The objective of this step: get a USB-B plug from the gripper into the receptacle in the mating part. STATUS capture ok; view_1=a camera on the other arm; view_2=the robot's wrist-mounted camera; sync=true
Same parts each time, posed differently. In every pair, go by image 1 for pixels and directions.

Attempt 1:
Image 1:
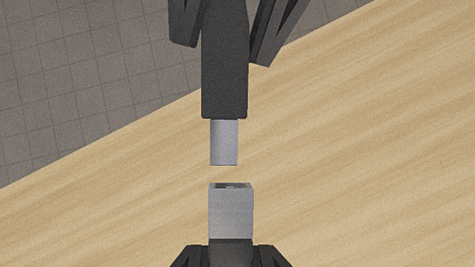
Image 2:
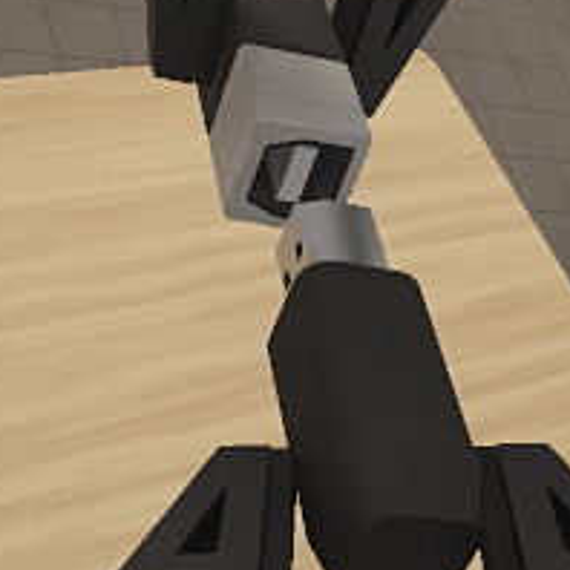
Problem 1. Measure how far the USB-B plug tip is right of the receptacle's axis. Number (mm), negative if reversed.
-1.8

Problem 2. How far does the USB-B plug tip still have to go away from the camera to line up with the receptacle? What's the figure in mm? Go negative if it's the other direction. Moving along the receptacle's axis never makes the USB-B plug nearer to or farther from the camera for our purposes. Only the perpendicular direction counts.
-1.8

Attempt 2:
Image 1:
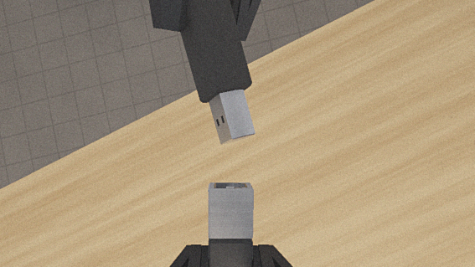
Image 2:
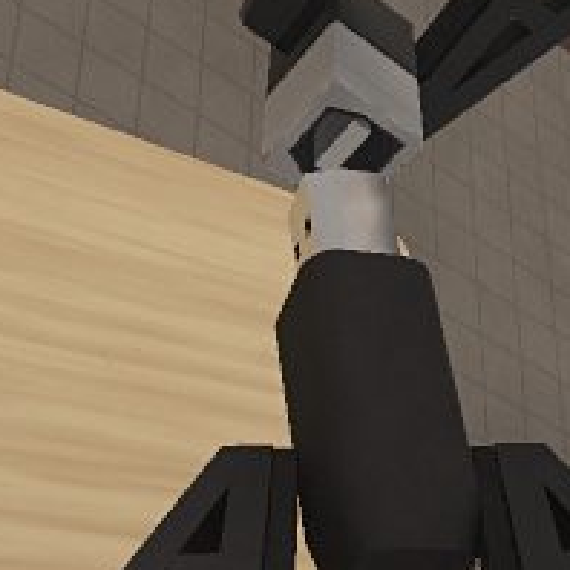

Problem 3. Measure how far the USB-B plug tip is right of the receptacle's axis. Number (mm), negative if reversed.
2.2

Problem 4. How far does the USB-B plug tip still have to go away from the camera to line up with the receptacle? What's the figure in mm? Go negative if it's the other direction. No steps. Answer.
1.1
